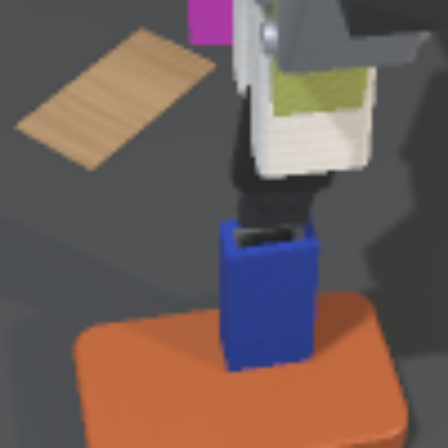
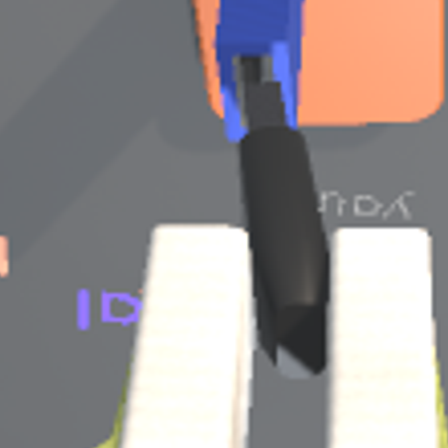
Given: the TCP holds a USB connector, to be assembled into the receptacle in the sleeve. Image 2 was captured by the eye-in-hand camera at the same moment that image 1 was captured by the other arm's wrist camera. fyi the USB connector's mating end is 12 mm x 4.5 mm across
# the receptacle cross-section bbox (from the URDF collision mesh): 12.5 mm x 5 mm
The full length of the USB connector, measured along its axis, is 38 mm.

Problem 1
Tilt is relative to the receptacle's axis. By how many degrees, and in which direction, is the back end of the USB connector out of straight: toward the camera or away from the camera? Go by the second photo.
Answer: 6.5°, toward the camera
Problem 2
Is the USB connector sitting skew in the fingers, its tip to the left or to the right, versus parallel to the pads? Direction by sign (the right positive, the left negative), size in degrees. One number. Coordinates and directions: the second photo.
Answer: -9.1
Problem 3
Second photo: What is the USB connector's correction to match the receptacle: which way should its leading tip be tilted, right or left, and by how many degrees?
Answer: Right, 8.4 degrees
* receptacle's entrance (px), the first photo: (268, 233)
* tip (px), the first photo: (271, 217)
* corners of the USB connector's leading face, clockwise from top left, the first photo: (235, 209), (302, 206), (307, 226), (239, 230)
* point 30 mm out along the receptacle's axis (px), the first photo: (271, 106)
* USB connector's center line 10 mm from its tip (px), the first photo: (279, 183)
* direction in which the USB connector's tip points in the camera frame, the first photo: [-0.08, 0.65, 0.76]
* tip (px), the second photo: (263, 120)
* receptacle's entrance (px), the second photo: (256, 92)
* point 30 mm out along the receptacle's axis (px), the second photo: (239, 272)
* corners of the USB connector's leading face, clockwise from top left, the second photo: (243, 82), (280, 79), (284, 156), (248, 159)
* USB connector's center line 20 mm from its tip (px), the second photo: (281, 227)
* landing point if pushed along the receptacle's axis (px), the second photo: (266, 91)
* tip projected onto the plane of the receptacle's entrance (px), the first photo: (270, 239)
